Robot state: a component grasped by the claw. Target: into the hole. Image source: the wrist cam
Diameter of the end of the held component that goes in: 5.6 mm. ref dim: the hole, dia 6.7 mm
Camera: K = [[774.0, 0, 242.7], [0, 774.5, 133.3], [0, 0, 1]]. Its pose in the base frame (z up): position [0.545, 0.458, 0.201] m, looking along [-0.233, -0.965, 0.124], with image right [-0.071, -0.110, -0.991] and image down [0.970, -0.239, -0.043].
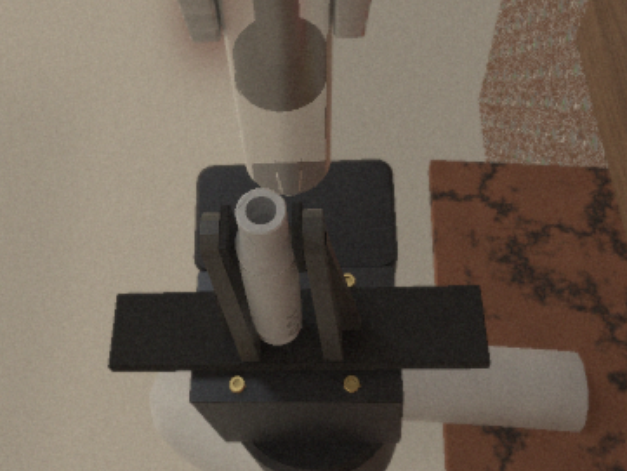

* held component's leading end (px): (290, 186)
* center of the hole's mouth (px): (260, 210)
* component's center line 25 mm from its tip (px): (285, 119)
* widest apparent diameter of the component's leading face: 22 px
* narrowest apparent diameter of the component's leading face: 19 px
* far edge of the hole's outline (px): (259, 196)
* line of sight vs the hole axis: 27°
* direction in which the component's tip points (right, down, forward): [0.09, 0.53, 0.84]
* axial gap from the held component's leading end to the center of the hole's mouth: 9.9 mm
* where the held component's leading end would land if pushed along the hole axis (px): (291, 208)
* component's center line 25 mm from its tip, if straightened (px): (285, 119)
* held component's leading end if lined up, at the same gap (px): (257, 188)
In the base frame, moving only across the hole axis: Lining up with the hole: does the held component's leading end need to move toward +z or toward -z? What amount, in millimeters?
6.6 mm +z
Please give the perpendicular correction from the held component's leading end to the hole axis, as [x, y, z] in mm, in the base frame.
[0.8, 0.2, 6.6]
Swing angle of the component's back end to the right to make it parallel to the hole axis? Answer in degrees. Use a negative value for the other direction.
0
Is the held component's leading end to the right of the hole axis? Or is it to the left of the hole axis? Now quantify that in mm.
6.6 mm right
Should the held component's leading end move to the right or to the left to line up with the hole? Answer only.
left
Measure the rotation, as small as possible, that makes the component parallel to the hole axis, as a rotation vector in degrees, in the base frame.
[0, 0, 0]
